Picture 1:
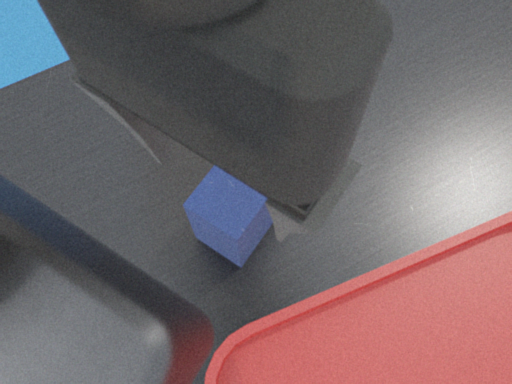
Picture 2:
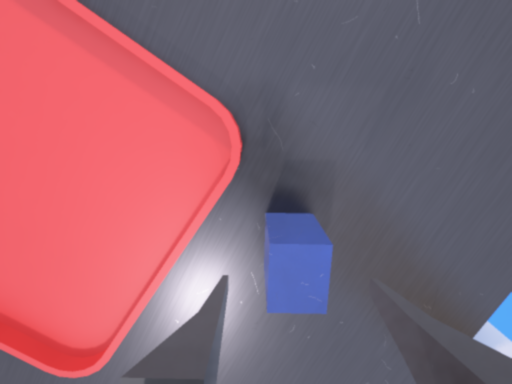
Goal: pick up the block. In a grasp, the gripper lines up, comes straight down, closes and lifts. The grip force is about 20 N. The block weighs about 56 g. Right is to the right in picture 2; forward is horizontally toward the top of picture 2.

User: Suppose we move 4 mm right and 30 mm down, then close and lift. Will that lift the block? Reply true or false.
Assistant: true

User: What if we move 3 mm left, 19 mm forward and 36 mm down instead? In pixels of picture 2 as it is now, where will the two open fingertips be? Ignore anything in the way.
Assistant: (227, 212) and (339, 215)

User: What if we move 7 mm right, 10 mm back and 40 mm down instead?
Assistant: (247, 258) and (351, 261)

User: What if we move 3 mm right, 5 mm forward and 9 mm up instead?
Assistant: (233, 281) and (387, 285)

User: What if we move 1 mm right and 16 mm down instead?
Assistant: (234, 262) and (358, 265)
